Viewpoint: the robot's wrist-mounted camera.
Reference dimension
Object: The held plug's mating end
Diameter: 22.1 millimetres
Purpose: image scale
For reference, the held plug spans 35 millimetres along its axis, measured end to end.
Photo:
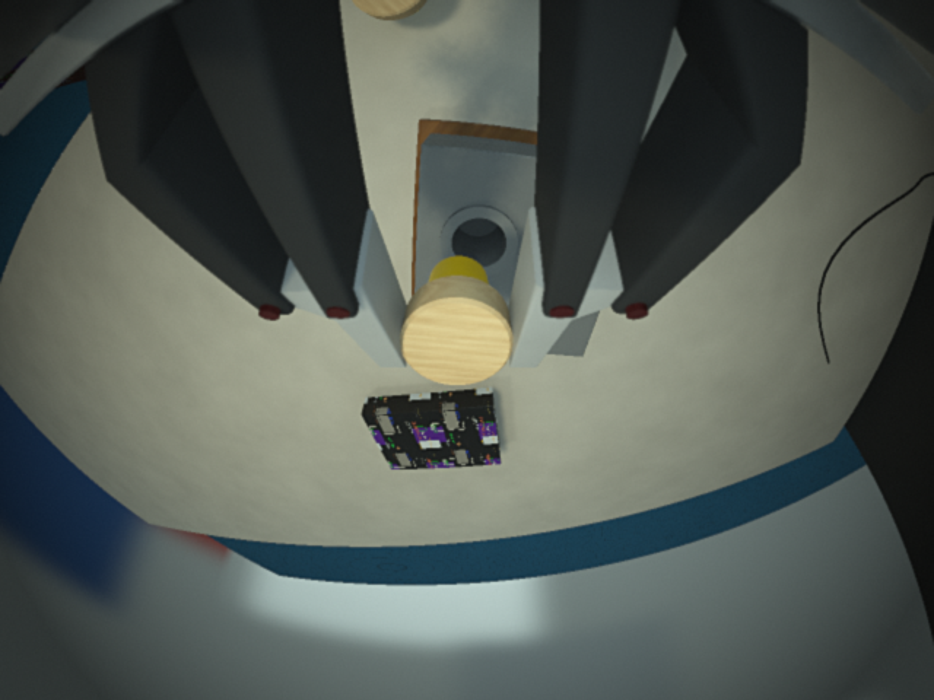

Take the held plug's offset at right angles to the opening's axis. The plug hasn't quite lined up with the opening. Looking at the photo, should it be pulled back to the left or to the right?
It should be pulled back to the right.
